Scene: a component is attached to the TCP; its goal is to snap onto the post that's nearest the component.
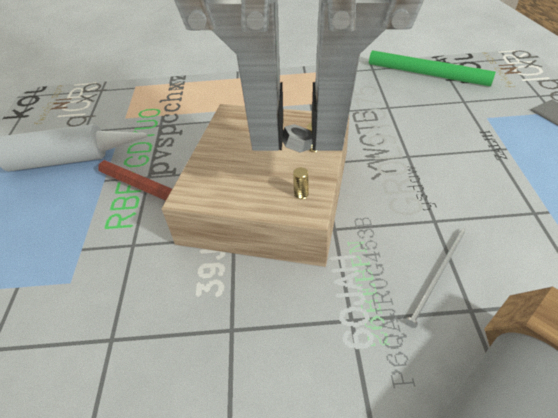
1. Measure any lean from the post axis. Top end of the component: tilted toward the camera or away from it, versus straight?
Away
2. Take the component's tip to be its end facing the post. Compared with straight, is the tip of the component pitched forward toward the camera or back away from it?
The tip is pitched forward toward the camera.
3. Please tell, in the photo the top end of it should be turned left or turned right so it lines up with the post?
left
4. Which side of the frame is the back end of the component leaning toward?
Right
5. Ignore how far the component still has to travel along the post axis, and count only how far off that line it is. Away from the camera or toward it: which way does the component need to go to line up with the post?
away
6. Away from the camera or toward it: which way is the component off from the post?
toward
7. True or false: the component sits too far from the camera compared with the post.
False
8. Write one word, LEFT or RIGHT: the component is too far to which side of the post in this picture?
LEFT
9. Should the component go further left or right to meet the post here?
right
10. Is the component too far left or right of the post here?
left
